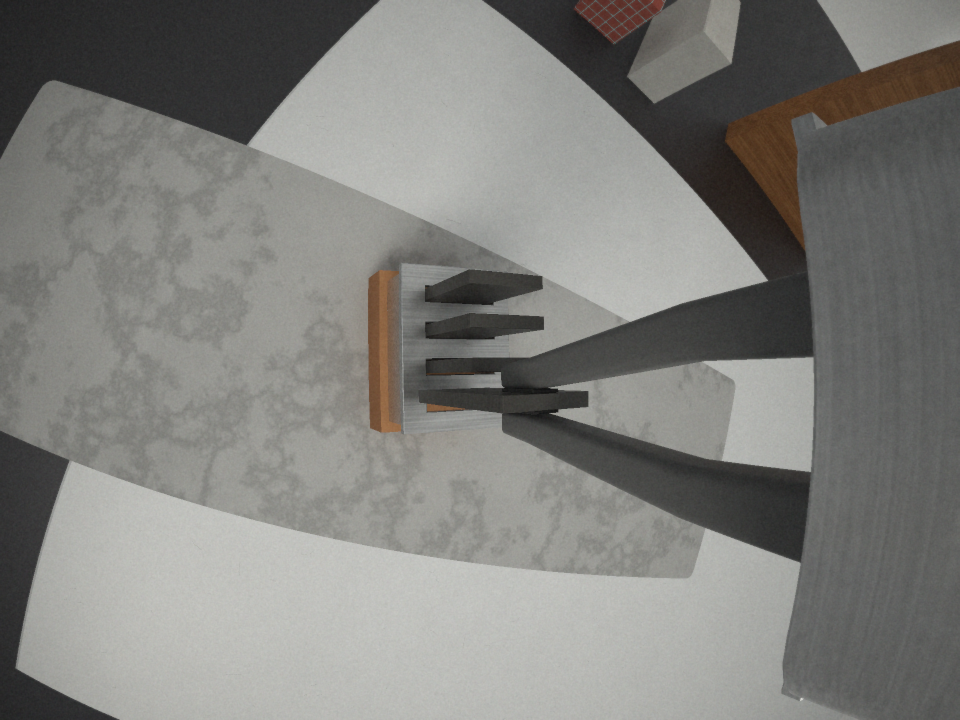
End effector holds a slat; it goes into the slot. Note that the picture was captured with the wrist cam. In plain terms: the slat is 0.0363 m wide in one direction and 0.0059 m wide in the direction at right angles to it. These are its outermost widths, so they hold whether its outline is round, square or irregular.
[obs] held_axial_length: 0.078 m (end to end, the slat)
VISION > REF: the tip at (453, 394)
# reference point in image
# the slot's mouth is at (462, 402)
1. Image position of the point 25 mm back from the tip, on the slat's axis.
(477, 396)
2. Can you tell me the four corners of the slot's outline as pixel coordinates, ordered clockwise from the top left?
(427, 396), (495, 393), (495, 408), (427, 411)
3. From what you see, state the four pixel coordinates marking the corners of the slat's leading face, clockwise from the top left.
(418, 390), (486, 387), (487, 399), (418, 402)
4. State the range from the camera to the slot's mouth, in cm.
24.5 cm
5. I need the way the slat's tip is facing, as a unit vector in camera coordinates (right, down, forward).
[-0.46, 0.03, 0.89]
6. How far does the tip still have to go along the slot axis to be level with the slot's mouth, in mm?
7.7 mm
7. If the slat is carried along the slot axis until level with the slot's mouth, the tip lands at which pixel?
(447, 394)
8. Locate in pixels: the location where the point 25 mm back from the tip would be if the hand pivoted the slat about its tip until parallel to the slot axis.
(477, 396)
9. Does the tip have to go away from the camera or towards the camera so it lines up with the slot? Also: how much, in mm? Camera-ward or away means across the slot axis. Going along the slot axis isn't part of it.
8.7 mm away
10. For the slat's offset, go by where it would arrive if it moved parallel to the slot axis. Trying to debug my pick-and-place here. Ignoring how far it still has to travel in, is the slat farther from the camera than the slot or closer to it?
Closer
